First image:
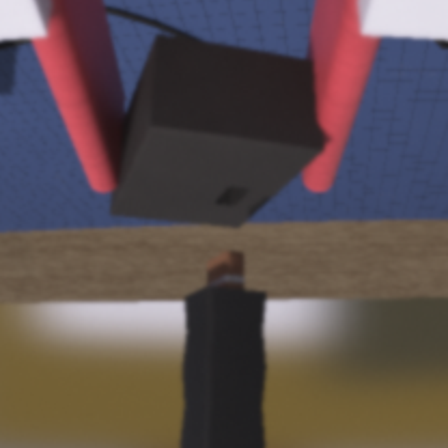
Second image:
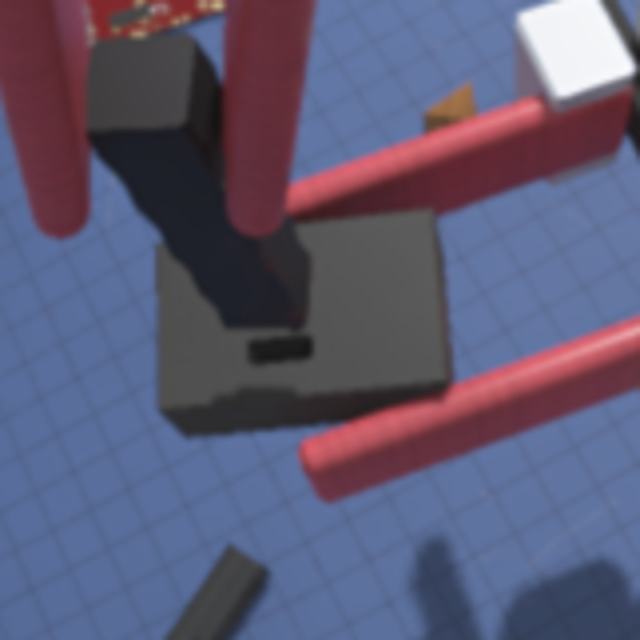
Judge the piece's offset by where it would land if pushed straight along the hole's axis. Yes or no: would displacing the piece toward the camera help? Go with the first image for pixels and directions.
No
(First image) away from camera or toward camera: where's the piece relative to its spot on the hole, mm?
toward camera, 2.7 mm
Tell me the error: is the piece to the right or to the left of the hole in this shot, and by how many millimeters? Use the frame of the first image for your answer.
To the left, 1.0 millimeters
